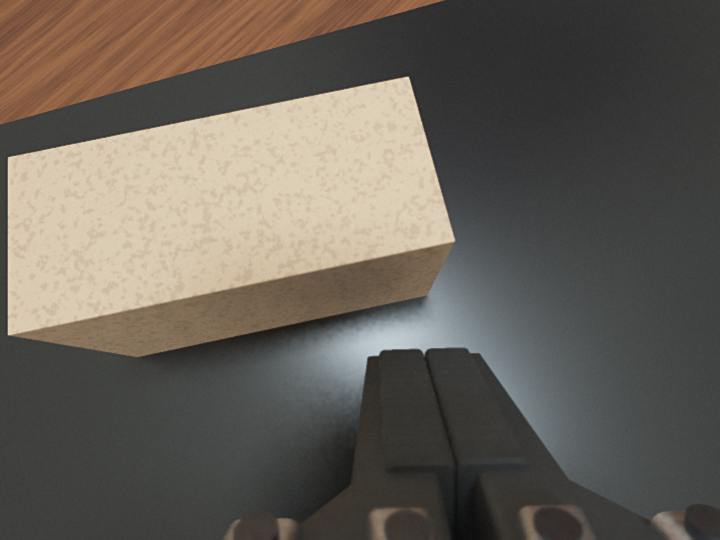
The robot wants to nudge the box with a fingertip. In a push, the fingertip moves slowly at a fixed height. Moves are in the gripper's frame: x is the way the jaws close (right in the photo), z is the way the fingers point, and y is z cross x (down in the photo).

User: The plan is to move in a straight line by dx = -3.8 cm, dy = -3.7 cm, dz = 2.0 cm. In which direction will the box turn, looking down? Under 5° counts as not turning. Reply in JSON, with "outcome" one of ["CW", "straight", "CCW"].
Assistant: {"outcome": "CCW"}
